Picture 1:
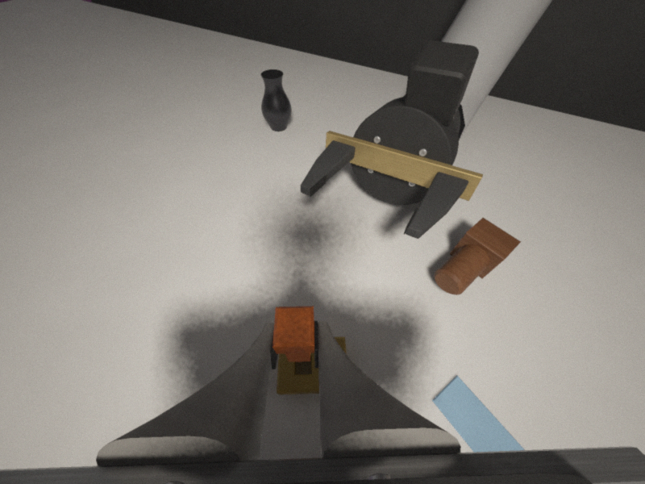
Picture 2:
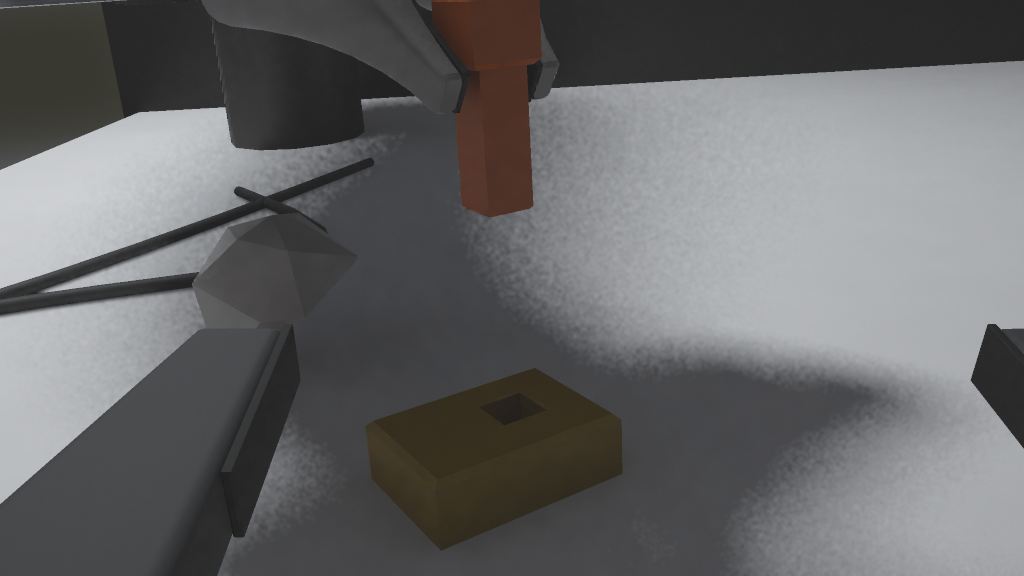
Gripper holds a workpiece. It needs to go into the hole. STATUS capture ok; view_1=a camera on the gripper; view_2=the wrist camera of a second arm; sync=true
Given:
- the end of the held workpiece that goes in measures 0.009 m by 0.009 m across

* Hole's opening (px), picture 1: (303, 365)
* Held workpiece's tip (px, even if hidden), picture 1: (299, 350)
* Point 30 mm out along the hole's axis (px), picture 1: (300, 353)
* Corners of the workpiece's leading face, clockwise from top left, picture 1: (291, 340), (309, 340), (309, 360), (290, 360)
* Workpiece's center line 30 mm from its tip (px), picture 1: (295, 329)
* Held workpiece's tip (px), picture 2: (497, 208)
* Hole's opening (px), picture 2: (512, 406)
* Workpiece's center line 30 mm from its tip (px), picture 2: (486, 29)
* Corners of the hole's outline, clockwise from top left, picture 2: (478, 404), (519, 390), (547, 408), (505, 423)
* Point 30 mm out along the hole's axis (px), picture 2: (503, 254)
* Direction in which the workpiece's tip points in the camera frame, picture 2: [0.05, 0.94, 0.34]
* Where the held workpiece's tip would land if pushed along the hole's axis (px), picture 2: (509, 405)
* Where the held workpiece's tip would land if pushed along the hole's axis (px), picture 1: (303, 366)
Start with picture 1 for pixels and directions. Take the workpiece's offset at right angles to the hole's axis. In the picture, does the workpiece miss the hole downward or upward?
It misses downward in the picture.
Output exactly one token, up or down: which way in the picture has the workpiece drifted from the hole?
down
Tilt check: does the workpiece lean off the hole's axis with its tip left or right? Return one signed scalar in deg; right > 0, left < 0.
0
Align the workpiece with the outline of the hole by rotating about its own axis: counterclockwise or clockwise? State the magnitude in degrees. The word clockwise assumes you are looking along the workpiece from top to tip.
0°
